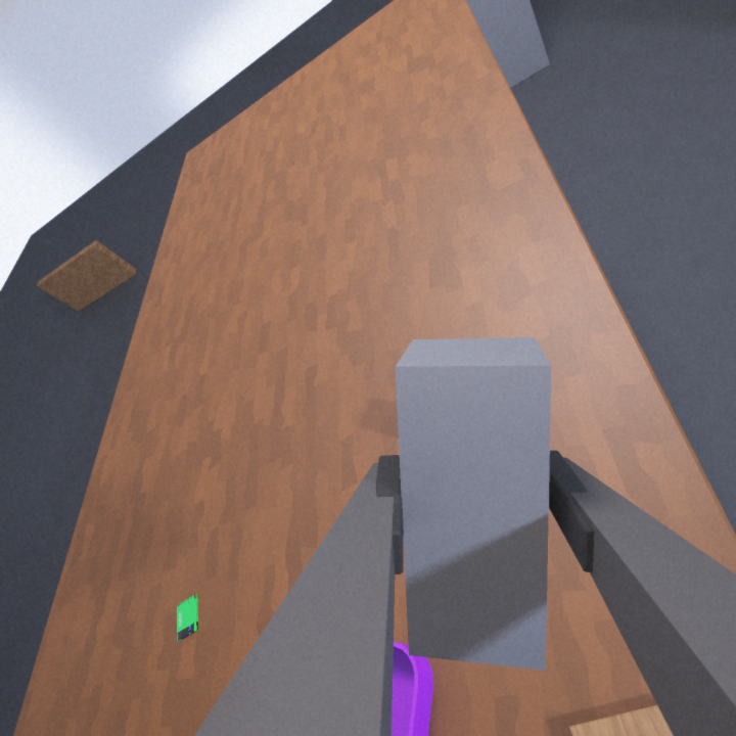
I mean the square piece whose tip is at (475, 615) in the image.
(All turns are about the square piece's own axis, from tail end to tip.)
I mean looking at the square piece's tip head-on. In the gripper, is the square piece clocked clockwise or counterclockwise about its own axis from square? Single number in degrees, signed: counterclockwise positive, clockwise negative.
8

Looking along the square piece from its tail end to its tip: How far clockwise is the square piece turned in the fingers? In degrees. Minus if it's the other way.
8
